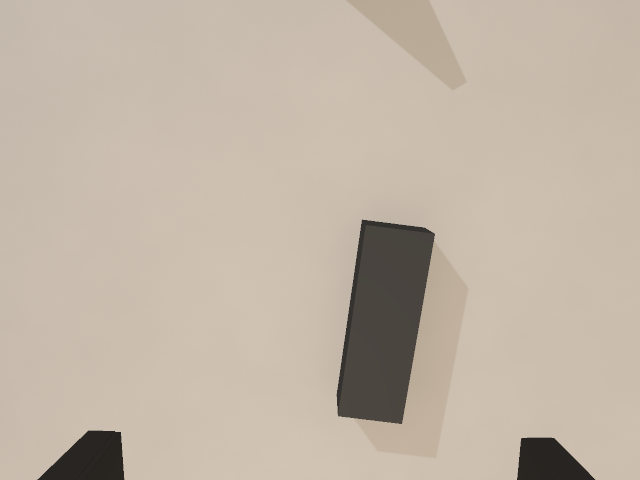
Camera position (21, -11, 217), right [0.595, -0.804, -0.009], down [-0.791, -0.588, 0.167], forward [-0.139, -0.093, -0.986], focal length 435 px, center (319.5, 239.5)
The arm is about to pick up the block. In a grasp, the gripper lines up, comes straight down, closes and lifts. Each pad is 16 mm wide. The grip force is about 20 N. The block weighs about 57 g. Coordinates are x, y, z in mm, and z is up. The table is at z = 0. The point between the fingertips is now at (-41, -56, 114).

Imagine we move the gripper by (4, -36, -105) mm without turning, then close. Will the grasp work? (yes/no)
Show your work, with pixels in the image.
Open fingertips: (281, 353) and (485, 356)
Their height above the table: 9 mm
Way in: clear.
The fingers overlap it by 12 mm from their tips.
Width at the pads: 32 mm
Once gripped, the pads press on it head-on.
Weight: about 57 g
Center of mass: (381, 320), 19 mm horizontally from the middle of where it's gripped
The pads can hold that.
Answer: yes
